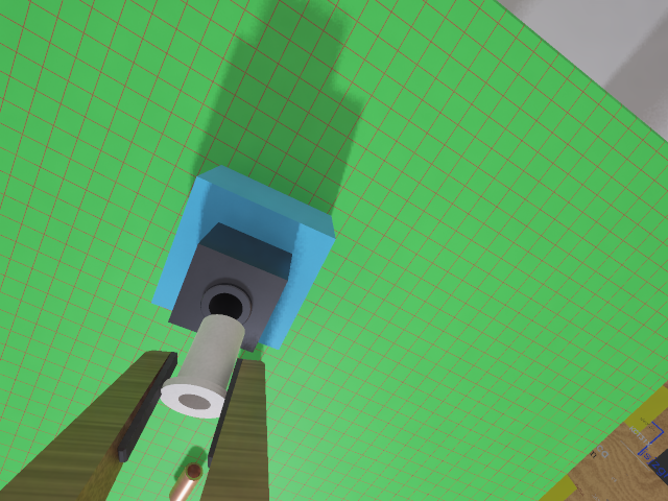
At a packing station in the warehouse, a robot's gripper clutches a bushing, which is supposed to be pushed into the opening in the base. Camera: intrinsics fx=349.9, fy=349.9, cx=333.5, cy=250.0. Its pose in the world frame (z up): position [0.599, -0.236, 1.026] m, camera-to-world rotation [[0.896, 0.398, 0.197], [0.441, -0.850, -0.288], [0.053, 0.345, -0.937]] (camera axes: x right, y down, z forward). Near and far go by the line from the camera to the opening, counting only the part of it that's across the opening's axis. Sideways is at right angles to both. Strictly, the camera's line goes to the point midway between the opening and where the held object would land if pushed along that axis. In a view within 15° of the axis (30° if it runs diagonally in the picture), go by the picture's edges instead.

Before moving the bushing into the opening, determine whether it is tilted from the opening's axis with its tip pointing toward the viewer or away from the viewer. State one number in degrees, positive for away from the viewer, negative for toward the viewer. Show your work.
If it were straight, the bushing would be seen about 35° from end-on
It's seen about 56° from end-on
Its rear end leans 56 - 35 = 21° away from the viewer, so its tip points toward the viewer
=> -21
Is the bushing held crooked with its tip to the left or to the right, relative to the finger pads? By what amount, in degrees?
Right, 4°
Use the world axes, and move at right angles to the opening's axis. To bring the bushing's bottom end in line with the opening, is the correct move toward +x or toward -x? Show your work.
Move to the right ≈ -2.1 mm, along [1.00, -0.01, 0.00]
Move away from the viewer ≈ 13.2 mm, along [-0.01, -1.00, 0.00]
x: -2.1 × 1.0 + 13.2 × -0.01 = -2.2 mm
=> -x
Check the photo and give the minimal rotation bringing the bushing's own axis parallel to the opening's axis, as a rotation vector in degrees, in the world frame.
[-21, -2, 0]
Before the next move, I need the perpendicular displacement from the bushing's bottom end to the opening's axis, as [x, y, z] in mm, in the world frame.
[-2.3, -13.1, 0.0]
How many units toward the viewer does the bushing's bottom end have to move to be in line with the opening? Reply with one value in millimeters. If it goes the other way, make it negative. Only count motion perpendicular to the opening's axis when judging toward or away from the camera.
-13.2
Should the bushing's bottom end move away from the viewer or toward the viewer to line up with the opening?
Away
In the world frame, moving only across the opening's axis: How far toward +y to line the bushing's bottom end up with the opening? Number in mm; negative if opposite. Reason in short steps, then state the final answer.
Move to the right ≈ -2.1 mm, along [1.00, -0.01, 0.00]
Move away from the viewer ≈ 13.2 mm, along [-0.01, -1.00, 0.00]
y: -2.1 × -0.01 + 13.2 × -1.0 = -13.2 mm
=> -13.2
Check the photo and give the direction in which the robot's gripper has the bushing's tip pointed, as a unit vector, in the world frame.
[-0.04, 0.36, -0.93]
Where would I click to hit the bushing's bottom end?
(223, 328)
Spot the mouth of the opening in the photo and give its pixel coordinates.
(225, 307)
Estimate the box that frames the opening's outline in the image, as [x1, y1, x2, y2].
[208, 293, 242, 322]
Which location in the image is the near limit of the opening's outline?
(232, 294)
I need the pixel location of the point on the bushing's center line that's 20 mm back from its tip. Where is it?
(198, 392)
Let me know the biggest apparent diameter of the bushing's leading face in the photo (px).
44 px
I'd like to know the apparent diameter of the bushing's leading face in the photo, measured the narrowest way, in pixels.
25 px
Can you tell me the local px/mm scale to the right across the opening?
2.6
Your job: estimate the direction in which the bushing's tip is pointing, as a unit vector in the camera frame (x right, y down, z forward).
[0.08, -0.64, 0.76]
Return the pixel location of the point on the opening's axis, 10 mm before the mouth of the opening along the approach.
(219, 321)
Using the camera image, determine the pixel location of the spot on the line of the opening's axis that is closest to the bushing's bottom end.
(201, 359)
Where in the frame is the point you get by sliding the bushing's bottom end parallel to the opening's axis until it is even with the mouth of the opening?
(243, 282)
